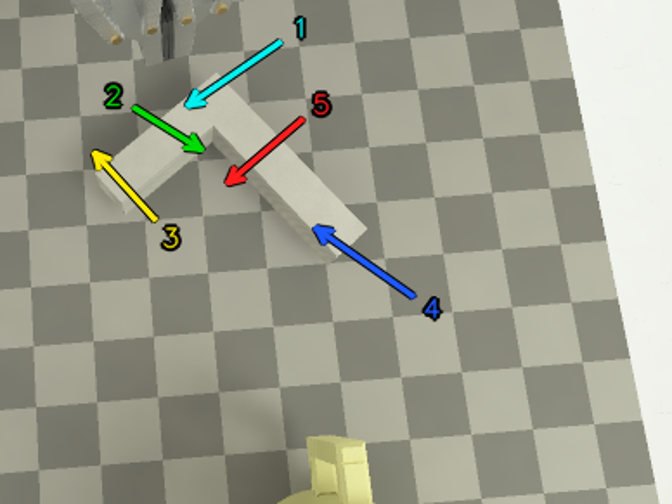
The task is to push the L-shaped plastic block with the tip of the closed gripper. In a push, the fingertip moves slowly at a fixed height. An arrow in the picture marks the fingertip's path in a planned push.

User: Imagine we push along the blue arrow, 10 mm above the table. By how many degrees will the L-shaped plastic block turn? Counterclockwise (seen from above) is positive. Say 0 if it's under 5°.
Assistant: 0
